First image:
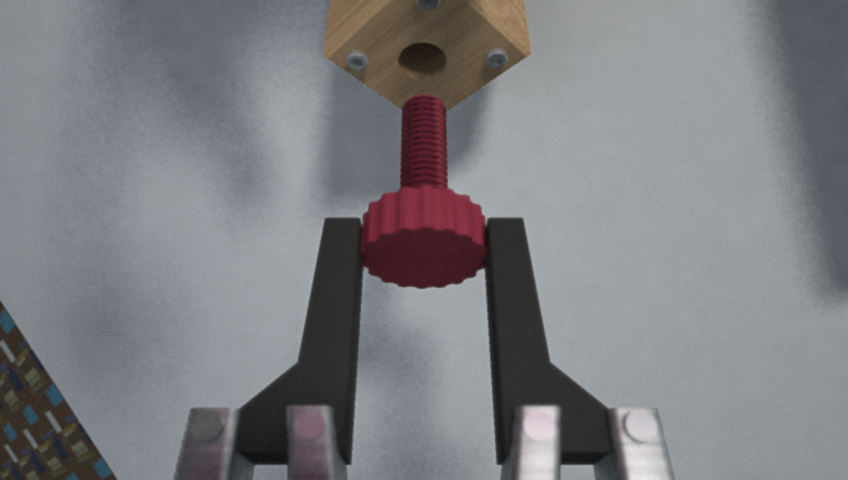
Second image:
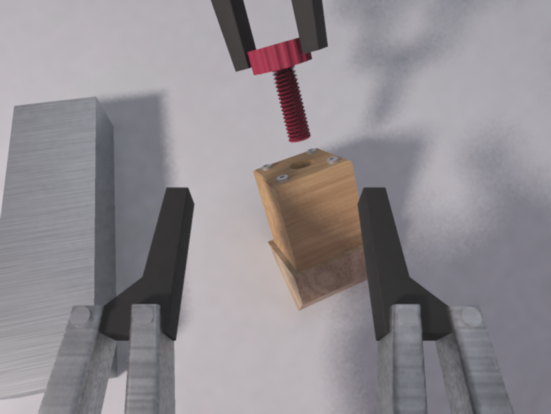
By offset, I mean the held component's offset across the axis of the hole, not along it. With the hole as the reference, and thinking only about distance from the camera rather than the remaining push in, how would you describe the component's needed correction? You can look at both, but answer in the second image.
Closer to the camera
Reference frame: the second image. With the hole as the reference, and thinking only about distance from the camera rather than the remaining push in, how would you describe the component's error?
Further from the camera than the target
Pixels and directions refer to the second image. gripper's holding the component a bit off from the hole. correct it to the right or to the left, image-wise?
to the left
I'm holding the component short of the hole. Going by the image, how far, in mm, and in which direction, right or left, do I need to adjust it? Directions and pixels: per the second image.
1.8 mm, left
